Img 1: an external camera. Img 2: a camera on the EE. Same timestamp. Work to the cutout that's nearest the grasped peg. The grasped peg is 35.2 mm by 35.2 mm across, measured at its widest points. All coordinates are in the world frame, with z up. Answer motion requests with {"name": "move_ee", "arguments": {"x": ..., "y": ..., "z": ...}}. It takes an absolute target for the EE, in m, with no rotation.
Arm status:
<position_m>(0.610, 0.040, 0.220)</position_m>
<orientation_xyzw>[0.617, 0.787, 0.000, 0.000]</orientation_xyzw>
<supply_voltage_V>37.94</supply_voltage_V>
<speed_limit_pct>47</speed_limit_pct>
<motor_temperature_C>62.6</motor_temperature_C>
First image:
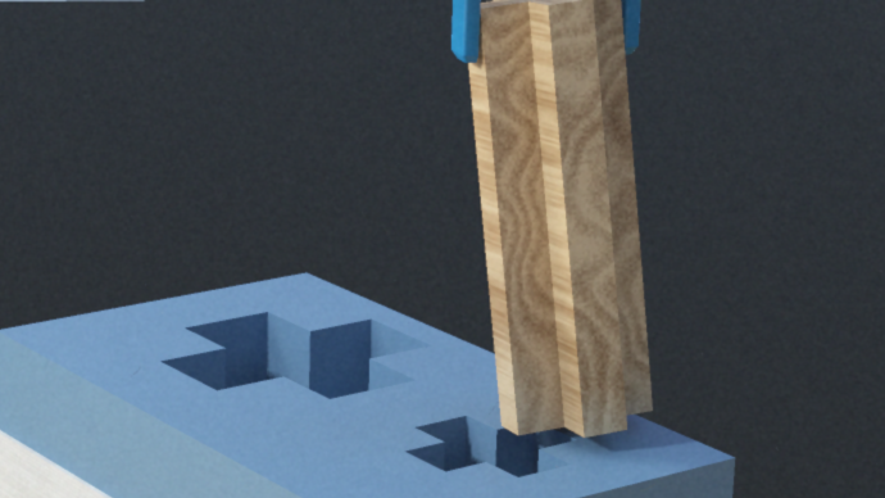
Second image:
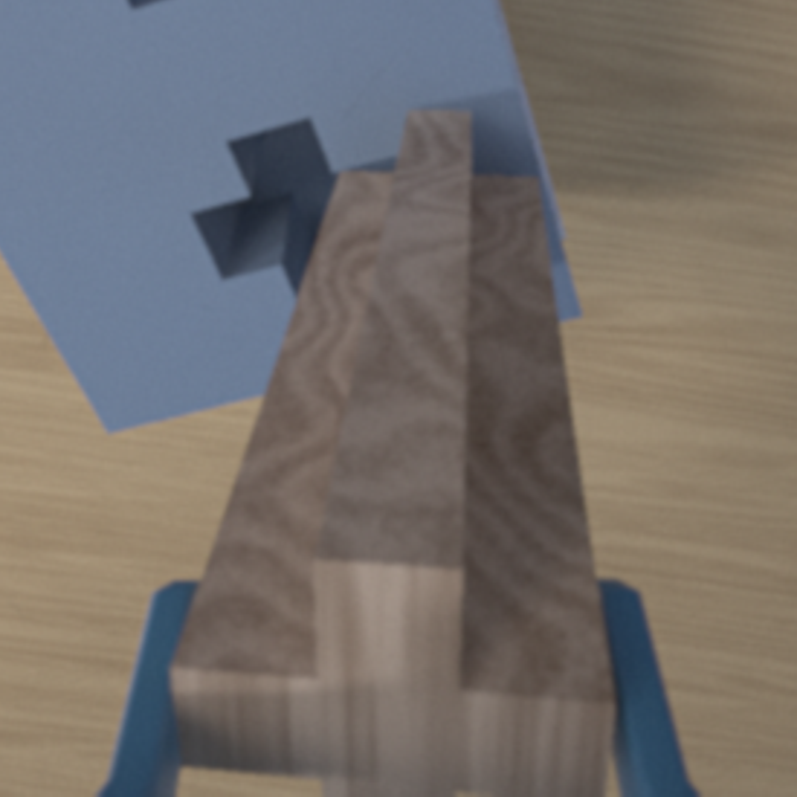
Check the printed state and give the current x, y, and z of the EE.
(0.610, 0.040, 0.220)
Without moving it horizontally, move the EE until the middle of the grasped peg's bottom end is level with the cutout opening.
{"name": "move_ee", "arguments": {"x": 0.610, "y": 0.040, "z": 0.217}}
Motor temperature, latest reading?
62.6 C
